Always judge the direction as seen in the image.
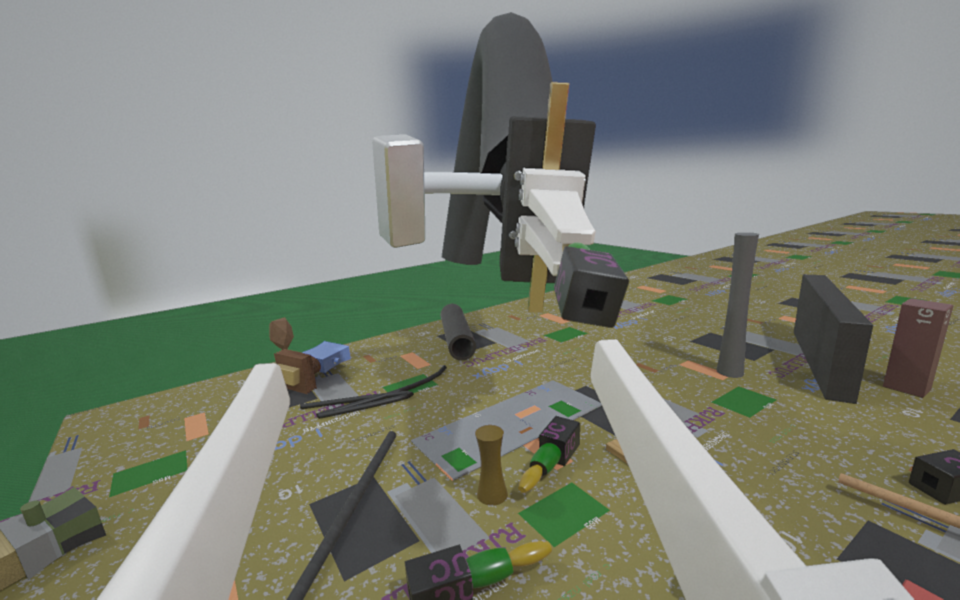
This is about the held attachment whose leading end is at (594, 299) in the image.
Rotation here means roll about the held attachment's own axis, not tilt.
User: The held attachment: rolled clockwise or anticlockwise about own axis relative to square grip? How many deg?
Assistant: 6° clockwise

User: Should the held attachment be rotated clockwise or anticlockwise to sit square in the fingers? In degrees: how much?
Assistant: 6° anticlockwise
